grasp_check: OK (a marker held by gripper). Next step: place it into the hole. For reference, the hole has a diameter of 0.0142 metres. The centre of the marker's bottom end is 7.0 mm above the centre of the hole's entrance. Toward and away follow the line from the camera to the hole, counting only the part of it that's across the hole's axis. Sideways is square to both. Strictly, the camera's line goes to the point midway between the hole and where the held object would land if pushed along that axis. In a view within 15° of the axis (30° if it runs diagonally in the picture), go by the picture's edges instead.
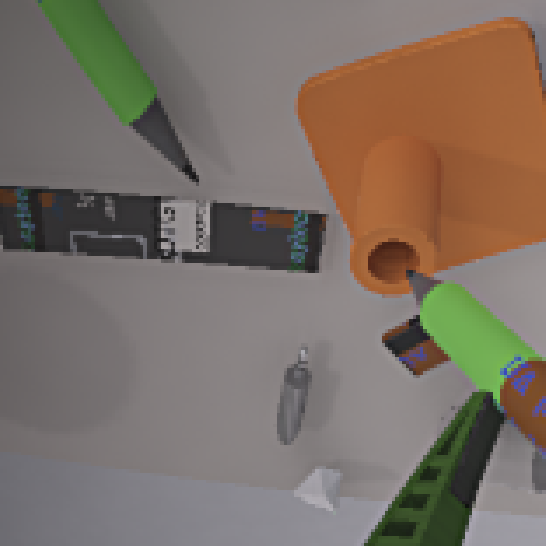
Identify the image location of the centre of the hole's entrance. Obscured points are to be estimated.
(393,262)

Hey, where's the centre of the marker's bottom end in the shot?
(407,270)

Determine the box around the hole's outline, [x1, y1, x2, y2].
[366, 240, 419, 283]

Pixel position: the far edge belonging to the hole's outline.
(392,283)

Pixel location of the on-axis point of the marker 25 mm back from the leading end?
(440,304)

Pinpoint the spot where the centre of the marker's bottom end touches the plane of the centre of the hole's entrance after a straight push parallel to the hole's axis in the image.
(409,250)

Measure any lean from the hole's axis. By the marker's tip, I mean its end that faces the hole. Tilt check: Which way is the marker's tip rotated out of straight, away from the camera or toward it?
The tip is rotated 26° away from the camera.

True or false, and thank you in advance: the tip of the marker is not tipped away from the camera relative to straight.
False

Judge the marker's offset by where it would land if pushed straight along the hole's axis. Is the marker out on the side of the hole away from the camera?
No

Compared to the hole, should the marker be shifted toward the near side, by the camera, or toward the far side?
Toward the far side, 4 mm.
